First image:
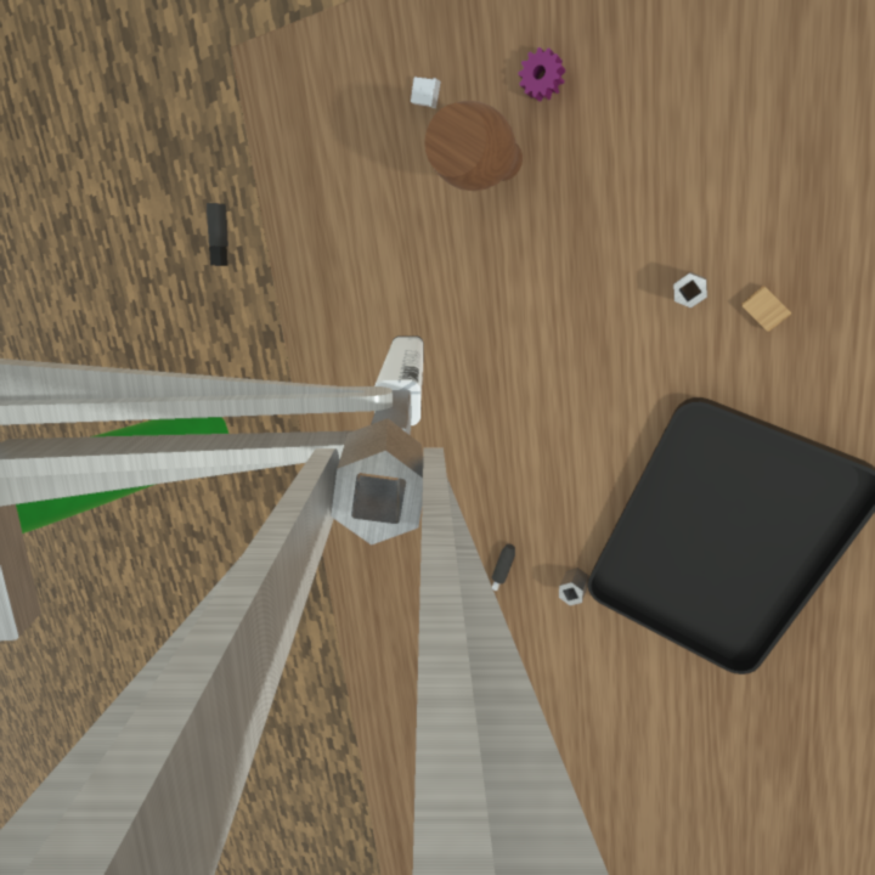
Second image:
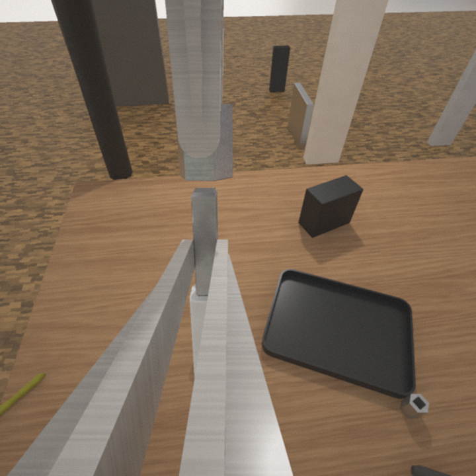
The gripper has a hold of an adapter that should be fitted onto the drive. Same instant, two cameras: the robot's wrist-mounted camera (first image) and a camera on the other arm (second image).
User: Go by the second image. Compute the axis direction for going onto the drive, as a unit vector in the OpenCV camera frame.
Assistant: [0.00, 0.92, 0.39]

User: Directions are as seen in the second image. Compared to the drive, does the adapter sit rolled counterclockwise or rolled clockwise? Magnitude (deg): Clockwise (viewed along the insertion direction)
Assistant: clockwise, 10°

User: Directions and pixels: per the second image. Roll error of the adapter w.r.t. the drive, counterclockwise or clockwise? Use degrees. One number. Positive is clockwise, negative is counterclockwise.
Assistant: 10

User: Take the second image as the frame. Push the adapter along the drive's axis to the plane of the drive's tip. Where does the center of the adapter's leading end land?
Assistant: (206, 190)

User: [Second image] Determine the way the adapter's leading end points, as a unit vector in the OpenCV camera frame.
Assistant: [0.01, 0.94, 0.34]

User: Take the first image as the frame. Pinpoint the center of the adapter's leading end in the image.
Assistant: (381, 458)

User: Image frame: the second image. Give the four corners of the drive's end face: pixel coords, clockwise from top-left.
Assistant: (195, 187), (215, 187), (214, 192), (193, 192)

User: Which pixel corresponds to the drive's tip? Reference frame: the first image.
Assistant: (387, 448)

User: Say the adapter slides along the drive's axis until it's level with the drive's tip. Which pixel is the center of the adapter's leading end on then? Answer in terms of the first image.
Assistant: (383, 451)

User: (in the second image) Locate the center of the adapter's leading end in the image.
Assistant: (206, 177)

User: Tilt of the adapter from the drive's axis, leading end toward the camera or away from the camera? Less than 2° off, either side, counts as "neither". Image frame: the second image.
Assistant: toward

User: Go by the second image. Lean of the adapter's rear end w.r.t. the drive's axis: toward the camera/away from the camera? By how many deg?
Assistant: away, 3°

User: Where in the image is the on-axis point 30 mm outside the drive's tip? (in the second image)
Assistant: (201, 104)

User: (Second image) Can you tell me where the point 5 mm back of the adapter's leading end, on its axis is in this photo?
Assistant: (205, 163)

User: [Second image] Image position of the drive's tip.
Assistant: (204, 189)

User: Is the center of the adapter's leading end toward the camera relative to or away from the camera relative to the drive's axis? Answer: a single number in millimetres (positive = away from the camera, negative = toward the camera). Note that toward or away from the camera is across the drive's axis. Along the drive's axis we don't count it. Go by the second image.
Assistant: -1.2

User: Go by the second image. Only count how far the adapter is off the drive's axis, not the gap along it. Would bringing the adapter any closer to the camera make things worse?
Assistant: Yes

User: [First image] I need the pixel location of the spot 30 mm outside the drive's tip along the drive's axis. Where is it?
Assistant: (377, 496)

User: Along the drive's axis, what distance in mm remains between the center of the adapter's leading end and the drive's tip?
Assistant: 5.2 mm
